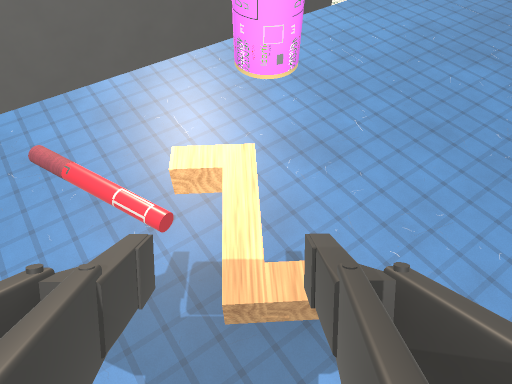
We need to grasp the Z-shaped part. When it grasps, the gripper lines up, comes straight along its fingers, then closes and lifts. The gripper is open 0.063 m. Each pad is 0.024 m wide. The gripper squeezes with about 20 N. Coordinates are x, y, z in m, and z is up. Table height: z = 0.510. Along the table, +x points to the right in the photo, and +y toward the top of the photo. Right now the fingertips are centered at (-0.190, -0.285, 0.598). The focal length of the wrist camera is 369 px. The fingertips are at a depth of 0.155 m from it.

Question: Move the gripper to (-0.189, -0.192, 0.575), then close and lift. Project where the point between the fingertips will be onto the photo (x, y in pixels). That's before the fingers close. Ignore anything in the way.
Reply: (240, 150)

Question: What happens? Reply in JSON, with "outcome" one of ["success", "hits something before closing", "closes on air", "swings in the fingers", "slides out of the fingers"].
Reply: {"outcome": "closes on air"}

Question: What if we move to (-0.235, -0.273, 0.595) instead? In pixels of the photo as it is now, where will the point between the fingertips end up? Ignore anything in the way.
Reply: (130, 241)

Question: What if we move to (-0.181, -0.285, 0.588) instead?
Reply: (252, 272)
